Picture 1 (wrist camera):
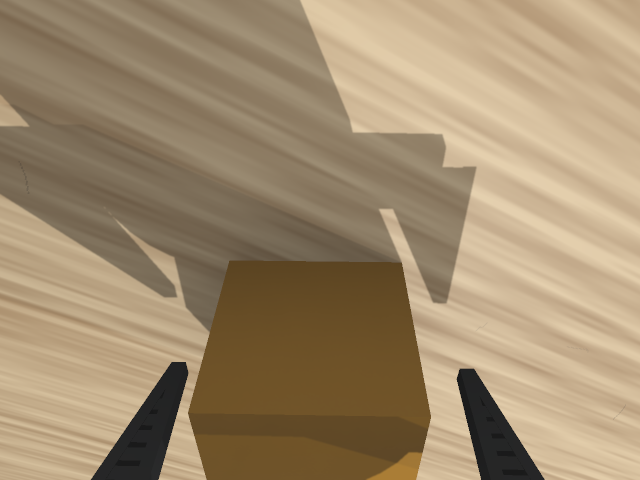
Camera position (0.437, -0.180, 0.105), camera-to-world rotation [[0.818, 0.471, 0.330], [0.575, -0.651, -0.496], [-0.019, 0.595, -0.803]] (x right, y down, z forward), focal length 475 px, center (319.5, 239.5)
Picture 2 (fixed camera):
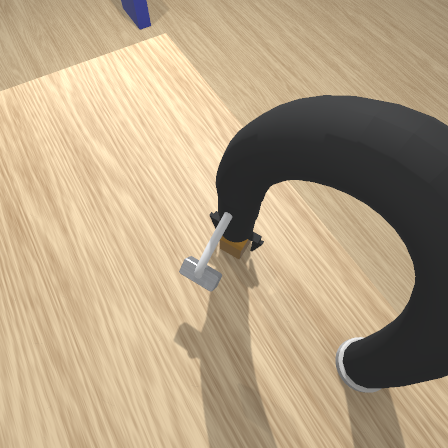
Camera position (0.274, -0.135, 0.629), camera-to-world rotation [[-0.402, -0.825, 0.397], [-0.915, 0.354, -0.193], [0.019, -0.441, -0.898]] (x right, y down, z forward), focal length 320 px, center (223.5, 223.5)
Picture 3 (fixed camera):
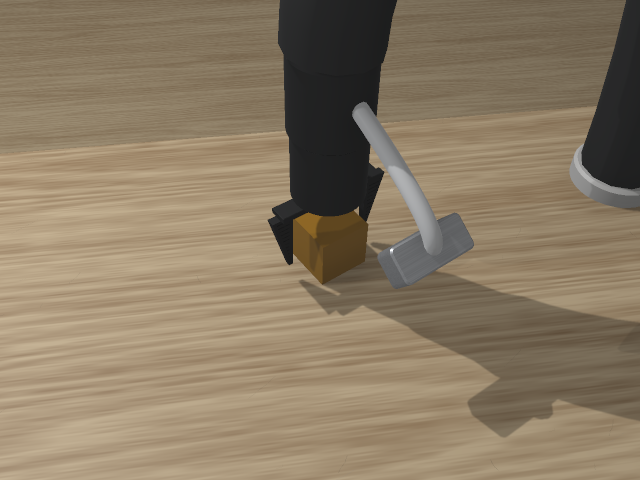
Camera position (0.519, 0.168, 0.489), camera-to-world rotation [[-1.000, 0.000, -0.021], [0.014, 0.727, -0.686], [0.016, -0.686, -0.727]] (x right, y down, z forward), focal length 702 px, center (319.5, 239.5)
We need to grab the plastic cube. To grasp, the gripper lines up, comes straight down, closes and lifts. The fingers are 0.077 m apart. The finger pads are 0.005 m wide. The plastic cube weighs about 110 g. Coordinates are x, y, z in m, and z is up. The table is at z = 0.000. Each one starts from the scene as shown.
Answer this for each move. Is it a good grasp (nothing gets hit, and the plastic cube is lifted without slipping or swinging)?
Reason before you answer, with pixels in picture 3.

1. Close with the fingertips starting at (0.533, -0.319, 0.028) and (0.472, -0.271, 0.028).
Open fingertips: (290, 200) and (356, 236)
Their height above the table: 0.028 m
Way in: a finger hits the plastic cube at (359, 223).
Answer: No

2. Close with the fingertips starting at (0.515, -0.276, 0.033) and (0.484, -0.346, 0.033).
Open fingertips: (309, 229) and (340, 177)
Their height above the table: 0.033 m
Way in: a finger hits the plastic cube at (305, 218).
Answer: No

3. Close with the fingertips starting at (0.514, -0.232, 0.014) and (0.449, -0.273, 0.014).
Open fingertips: (310, 279) and (380, 245)
Their height above the table: 0.014 m
Way in: clear.
The fingers overlap it by 0.036 m from their tips.
Width at the pads: 0.049 m
Once gripped, the pads press on it head-on.
Weight: about 110 g
Center of mass: (328, 238), 0.024 m horizontally from the middle of where it's gripped
The pads can hold that.
Answer: Yes
